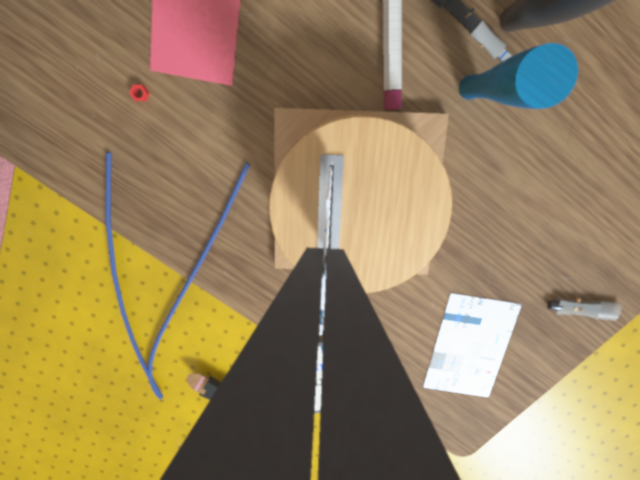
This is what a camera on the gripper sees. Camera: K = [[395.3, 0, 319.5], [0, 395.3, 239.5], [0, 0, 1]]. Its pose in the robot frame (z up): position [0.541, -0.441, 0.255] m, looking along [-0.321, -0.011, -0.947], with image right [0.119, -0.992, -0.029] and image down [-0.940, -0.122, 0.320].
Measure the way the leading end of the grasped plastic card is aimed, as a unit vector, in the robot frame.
[0.03, -0.01, -1.00]
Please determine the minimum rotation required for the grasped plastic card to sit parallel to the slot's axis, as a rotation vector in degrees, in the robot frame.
[1, 2, 0]
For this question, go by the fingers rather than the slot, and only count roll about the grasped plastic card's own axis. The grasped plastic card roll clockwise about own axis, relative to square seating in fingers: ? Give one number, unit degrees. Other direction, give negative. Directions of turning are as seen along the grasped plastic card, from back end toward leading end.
0
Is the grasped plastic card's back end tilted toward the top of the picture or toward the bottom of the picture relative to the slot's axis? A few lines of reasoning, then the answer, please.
Leading end at [329, 207]
50 mm back along its center line: [326, 237]
If it were straight, that would be at [328, 234]
The difference has a component of 2.9 px toward the bottom of the picture
At about 2.12 px/mm, that's 2.9 / 2.12 = 1.4 mm
Its back end leans asin(1.4 / 50) = 2° that way, so its leading end points toward the top of the picture
Answer: Down
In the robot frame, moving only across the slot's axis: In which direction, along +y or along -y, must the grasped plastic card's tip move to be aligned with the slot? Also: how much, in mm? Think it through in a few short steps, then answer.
Move right ≈ 0.2 mm, along [0.12, -0.99, 0.00]
Move toward the bottom of the picture ≈ 4.0 mm, along [-0.99, -0.12, 0.00]
y: 0.2 × -0.99 + 4.0 × -0.12 = -0.7 mm
Answer: -y, 0.7 mm
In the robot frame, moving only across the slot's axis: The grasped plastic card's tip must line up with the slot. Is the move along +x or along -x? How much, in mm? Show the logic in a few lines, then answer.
Move right ≈ 0.2 mm, along [0.12, -0.99, 0.00]
Move toward the bottom of the picture ≈ 4.0 mm, along [-0.99, -0.12, 0.00]
x: 0.2 × 0.12 + 4.0 × -0.99 = -3.9 mm
Answer: -x, 3.9 mm
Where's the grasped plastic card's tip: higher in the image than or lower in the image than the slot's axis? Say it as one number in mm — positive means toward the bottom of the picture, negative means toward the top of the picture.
-4.0
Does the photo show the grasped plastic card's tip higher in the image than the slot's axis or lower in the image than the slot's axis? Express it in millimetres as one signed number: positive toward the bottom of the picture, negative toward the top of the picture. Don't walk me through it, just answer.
-4.0
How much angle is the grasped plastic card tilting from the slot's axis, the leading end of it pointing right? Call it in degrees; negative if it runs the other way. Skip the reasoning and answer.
1
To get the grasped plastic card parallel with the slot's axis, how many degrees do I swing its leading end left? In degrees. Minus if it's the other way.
1
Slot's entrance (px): [329, 213]
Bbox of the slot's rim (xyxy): [325, 164, 333, 257]
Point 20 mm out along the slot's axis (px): [329, 222]
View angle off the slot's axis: 15°
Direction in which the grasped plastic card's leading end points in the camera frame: [0.05, -0.35, 0.94]
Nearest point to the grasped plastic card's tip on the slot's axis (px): [329, 214]
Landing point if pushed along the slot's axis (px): [329, 206]
